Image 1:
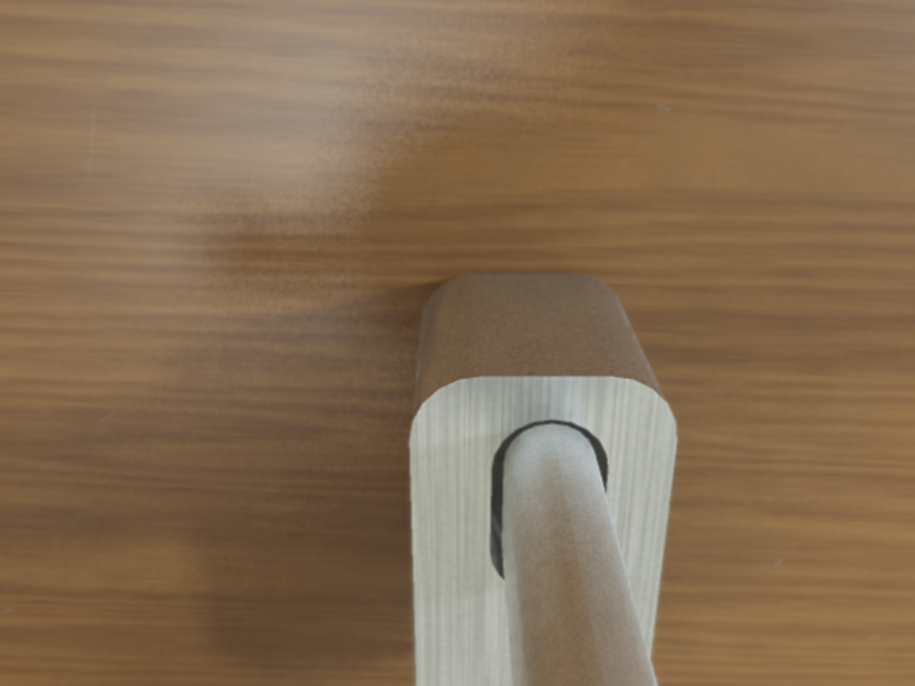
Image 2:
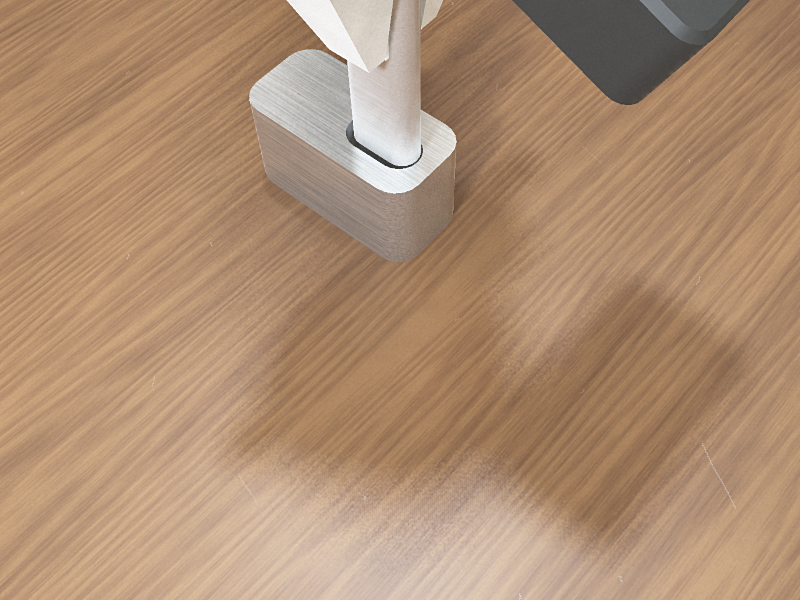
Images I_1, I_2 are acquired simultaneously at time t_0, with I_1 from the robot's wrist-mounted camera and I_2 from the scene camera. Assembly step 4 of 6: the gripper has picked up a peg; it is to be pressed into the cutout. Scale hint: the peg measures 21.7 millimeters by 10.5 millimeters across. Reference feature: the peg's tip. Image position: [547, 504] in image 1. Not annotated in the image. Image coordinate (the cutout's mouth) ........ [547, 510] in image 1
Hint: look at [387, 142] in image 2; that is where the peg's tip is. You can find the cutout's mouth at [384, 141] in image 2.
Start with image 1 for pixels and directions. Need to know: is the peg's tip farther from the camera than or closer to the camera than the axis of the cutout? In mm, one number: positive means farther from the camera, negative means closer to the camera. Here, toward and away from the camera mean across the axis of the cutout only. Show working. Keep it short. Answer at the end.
Image 1: tip at [547, 504], cutout at [547, 510]
Image 2: tip at [387, 142], cutout at [384, 141]
Let g be the gap along the axis, d the offset away from image 1's camera, and s the offset to the right in image 1
s ≈ 0.1 mm
In image 1 it looks -0.8 mm out along the axis: 0.59 g + 0.81 d = -0.8
In image 2 it looks 0.8 mm across the axis (right is positive): -0.84 d - 0.54 s = 0.8
Solving: g = 0.0 mm, d = -1.0 mm
Answer: -1.0
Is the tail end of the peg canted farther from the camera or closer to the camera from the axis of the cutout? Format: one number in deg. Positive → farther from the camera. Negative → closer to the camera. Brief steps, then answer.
Tip at [547, 504]
20 mm back along its center line: [567, 625]
If it were straight, that would be at [567, 625]
The difference has a component of 0.4 px farther from the camera
At about 8.0 px/mm, that's 0.4 / 8.0 = 0.0 mm
Its tail end leans asin(0.0 / 20) = 0° that way
Answer: 0
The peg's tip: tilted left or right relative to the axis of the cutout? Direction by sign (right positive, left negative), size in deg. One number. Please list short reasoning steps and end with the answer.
Tip at [547, 504]
20 mm back along its center line: [567, 625]
If it were straight, that would be at [567, 625]
The difference has a component of 0.2 px left
At about 10.39 px/mm, that's 0.2 / 10.39 = 0.0 mm
Its tail end leans asin(0.0 / 20) = 0° that way
Answer: 0
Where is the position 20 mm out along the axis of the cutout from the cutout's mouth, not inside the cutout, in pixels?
[567, 632]
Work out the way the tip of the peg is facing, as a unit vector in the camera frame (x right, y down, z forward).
[0.00, -0.42, 0.91]
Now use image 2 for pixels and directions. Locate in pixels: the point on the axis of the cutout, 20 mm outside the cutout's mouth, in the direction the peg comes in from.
[381, 90]
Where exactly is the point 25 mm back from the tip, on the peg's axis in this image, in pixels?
[383, 77]
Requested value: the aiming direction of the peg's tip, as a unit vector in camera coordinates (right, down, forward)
[0.02, 0.54, 0.84]
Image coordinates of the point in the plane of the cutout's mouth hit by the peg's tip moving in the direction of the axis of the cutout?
[387, 142]
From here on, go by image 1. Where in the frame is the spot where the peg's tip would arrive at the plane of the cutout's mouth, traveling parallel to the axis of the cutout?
[547, 503]
